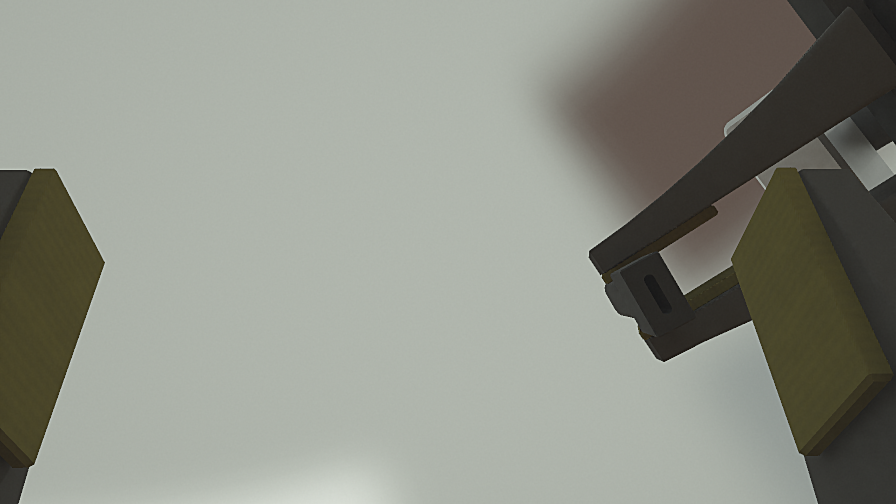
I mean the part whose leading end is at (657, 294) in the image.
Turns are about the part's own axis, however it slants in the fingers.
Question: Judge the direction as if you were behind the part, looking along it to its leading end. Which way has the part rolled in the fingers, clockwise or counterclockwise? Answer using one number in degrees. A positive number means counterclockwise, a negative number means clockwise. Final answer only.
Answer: 4
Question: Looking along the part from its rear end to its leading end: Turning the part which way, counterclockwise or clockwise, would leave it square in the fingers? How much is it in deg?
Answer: 4° clockwise
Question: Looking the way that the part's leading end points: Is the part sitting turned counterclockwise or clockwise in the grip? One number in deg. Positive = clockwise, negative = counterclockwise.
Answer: -4
